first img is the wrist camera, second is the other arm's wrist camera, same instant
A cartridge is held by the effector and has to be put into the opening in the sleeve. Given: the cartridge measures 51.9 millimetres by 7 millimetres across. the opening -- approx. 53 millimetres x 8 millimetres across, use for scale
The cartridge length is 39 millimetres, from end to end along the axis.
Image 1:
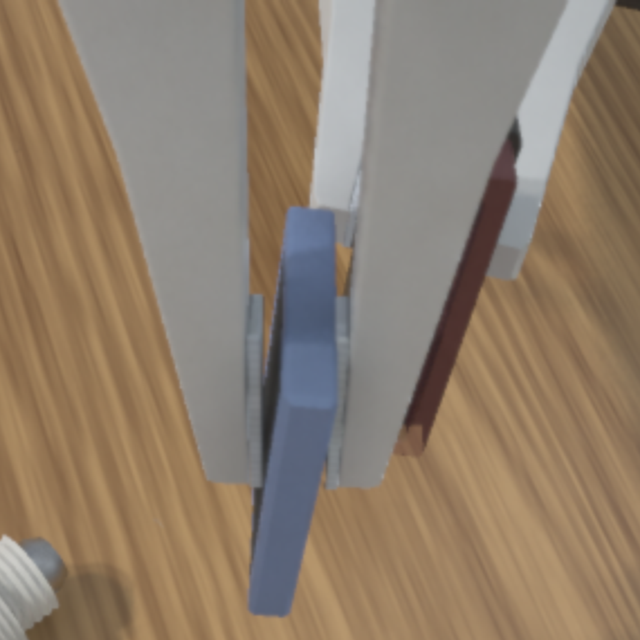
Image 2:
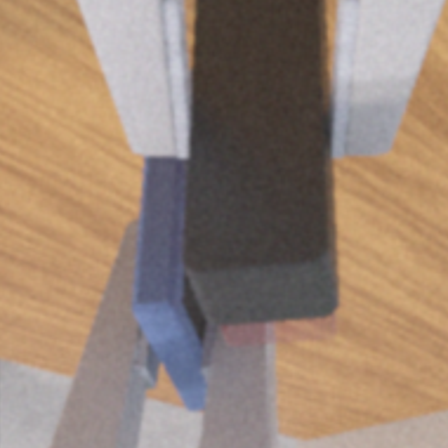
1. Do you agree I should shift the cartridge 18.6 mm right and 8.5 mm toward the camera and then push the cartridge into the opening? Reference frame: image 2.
Yes. It's already straight, so go ahead.
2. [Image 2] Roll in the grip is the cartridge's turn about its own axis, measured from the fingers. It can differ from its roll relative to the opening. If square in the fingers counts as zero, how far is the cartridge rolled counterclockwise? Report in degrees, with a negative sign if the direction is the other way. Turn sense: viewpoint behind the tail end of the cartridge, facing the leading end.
-6
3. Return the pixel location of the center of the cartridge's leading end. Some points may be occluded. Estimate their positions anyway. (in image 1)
(290, 336)
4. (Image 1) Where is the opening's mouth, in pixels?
(415, 334)
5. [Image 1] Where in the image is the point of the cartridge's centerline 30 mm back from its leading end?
(287, 478)
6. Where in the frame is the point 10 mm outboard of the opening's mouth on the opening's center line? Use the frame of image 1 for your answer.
(418, 378)
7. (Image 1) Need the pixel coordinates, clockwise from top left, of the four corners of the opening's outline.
(428, 194), (483, 200), (405, 442), (362, 437)
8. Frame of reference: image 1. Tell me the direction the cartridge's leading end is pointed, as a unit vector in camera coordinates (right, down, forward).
[0.02, -0.81, 0.58]
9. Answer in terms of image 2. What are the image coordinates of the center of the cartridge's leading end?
(160, 174)
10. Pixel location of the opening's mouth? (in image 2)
(279, 177)
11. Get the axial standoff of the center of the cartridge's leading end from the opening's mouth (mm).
0.2 mm
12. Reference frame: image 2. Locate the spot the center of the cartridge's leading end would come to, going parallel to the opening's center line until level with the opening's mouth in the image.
(160, 173)
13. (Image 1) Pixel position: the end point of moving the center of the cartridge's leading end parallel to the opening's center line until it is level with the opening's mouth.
(290, 335)
